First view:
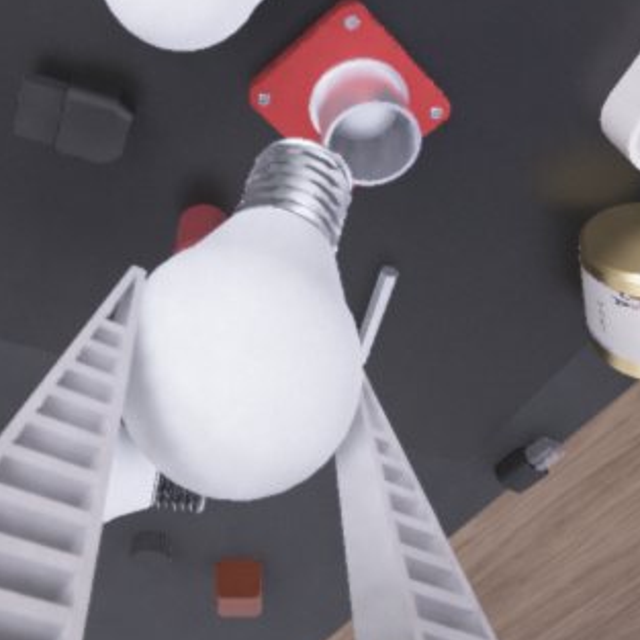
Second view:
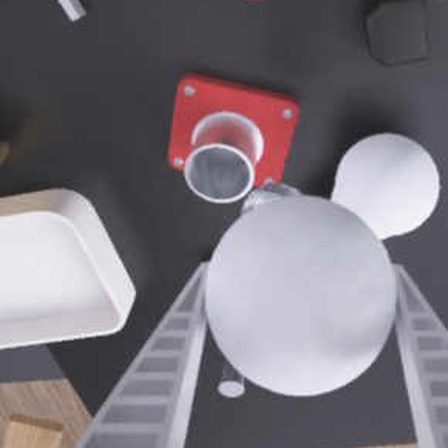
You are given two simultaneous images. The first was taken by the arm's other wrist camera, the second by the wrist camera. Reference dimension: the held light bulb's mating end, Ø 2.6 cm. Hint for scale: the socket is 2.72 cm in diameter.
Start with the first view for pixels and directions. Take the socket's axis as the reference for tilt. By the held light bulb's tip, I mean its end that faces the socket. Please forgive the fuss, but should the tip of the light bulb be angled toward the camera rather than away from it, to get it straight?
No

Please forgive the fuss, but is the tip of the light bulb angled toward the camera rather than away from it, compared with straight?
Yes

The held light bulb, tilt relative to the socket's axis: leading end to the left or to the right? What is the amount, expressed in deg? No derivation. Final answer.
right, 19°

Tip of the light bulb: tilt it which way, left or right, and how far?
19° to the left

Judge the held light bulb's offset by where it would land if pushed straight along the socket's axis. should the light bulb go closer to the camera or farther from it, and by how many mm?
farther from the camera, 17 mm
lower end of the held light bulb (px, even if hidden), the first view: (304, 174)
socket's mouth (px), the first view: (372, 145)
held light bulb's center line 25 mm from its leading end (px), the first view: (278, 246)
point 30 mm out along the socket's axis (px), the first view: (391, 201)
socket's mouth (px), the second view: (219, 174)
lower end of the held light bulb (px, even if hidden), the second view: (275, 215)
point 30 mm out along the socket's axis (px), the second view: (207, 217)
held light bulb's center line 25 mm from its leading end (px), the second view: (284, 242)
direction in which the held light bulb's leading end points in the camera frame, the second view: [-0.16, -0.21, 0.97]
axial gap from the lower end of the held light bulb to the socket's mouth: 33 mm
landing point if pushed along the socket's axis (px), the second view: (278, 167)
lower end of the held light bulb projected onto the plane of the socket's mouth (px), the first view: (296, 115)

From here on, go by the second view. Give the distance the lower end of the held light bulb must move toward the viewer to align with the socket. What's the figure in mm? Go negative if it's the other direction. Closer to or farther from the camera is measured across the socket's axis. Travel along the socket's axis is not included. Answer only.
-9

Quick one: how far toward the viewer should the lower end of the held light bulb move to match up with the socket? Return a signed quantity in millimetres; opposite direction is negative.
-9

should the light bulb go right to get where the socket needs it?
no

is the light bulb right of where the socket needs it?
yes

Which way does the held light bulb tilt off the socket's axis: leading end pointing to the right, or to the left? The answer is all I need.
left
